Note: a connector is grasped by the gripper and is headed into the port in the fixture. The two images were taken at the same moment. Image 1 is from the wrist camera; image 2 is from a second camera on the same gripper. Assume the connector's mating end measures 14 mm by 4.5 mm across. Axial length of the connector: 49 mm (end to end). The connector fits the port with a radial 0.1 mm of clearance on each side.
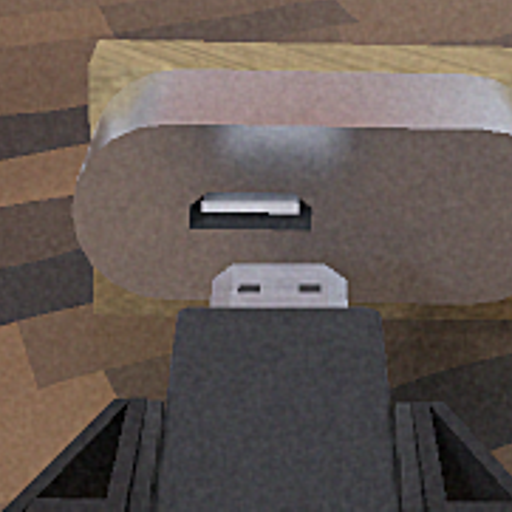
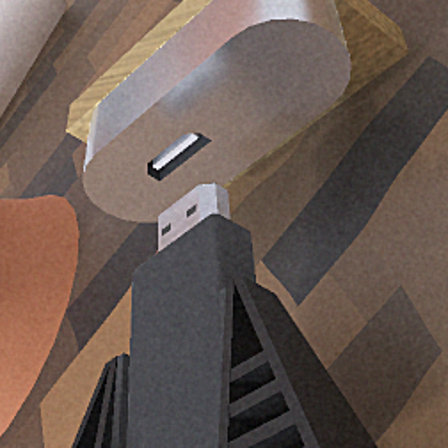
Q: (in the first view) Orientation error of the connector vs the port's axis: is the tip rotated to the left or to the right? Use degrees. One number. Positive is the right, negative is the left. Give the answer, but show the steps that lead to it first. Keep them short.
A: Tip at (279,281)
20 mm back along its center line: (277,419)
If it were straight, that would be at (275,414)
The difference has a component of 2.3 px to the right
At about 11.08 px/mm, that's 2.3 / 11.08 = 0.2 mm
Its tail end leans asin(0.2 / 20) = 1° that way, so its tip points to the left
=> -1
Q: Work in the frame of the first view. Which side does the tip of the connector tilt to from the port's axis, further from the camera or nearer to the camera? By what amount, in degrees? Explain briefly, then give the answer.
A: If it were straight, the connector would be seen about 34° from end-on
It's seen about 36° from end-on
Its tail end leans 36 - 34 = 2° further from the camera, so its tip points nearer to the camera
=> nearer, 2°
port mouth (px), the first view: (250,211)
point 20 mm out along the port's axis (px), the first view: (242,318)
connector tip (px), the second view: (188,205)
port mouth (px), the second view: (175,155)
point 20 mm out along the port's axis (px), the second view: (173,247)
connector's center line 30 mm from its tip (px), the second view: (195,382)
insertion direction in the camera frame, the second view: [0.00, -0.60, 0.80]
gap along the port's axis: 13.7 mm
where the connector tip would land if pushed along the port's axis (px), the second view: (188,144)
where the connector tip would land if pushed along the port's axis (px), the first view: (281,211)
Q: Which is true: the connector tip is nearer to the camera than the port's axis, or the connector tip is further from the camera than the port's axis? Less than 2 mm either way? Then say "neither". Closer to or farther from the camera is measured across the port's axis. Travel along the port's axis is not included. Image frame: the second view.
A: nearer
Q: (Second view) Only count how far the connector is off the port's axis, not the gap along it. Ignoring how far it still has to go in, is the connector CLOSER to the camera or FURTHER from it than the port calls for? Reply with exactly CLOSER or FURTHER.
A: CLOSER
